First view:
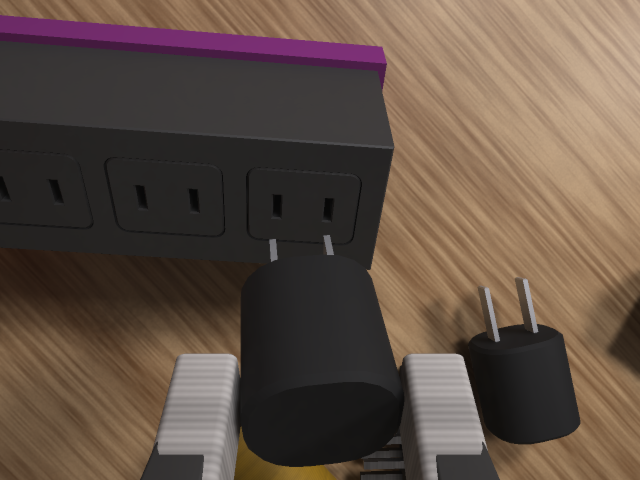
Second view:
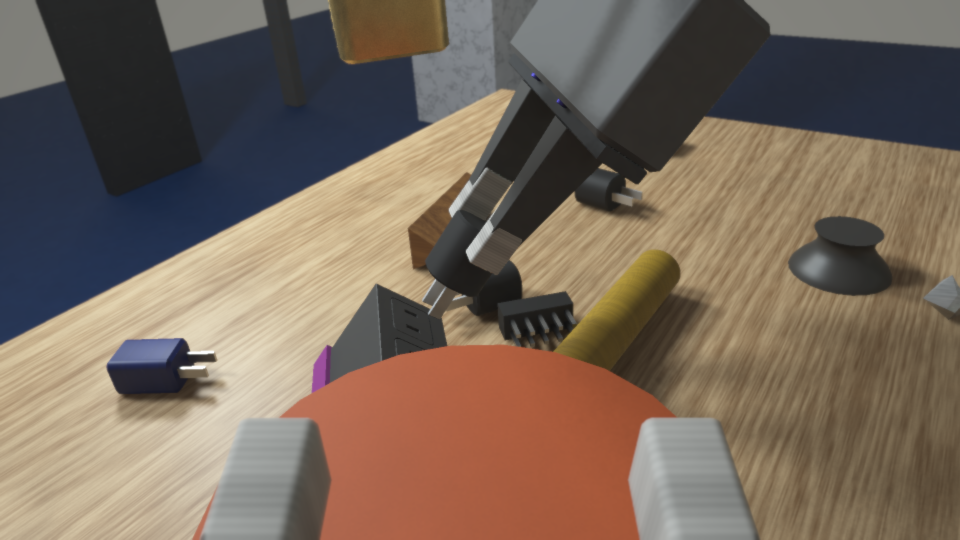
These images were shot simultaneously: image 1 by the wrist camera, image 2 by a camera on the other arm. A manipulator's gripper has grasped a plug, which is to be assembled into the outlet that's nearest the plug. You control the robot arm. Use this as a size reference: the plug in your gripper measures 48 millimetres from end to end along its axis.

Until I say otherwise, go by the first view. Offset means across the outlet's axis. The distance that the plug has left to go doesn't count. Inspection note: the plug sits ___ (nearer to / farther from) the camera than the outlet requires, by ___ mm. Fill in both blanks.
Farther from, 4.4 mm

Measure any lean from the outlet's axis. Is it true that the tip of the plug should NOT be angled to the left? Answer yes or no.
yes

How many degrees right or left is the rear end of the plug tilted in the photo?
7° right.

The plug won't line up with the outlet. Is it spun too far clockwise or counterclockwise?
It's spun 5° too far counterclockwise.

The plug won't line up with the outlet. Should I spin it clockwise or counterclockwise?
Spin it 5° clockwise.

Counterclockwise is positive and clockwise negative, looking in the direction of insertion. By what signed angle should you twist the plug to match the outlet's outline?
-5°
